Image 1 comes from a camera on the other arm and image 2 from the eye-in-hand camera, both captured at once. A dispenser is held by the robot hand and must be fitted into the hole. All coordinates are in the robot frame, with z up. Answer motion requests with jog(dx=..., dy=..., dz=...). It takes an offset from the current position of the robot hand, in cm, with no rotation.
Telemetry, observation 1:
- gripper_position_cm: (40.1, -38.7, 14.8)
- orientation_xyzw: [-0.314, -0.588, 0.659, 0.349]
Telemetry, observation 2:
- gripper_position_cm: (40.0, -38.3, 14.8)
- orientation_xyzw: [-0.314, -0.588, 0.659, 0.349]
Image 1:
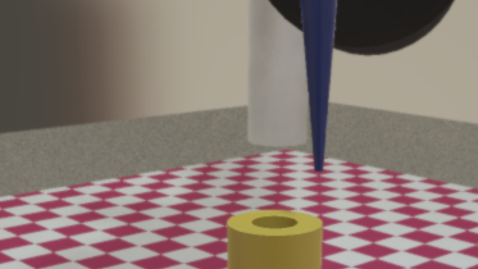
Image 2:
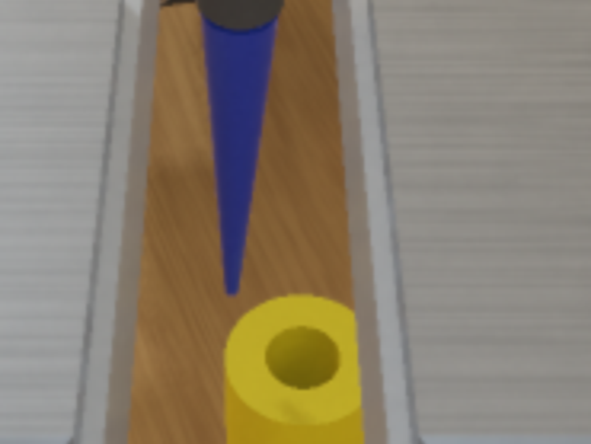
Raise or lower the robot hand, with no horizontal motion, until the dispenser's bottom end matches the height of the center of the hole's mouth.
jog(dx=0.0, dy=0.0, dz=-0.9)
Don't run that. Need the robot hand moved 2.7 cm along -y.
jog(dx=0.0, dy=-2.7, dz=0.0)
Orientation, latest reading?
[-0.314, -0.588, 0.659, 0.349]
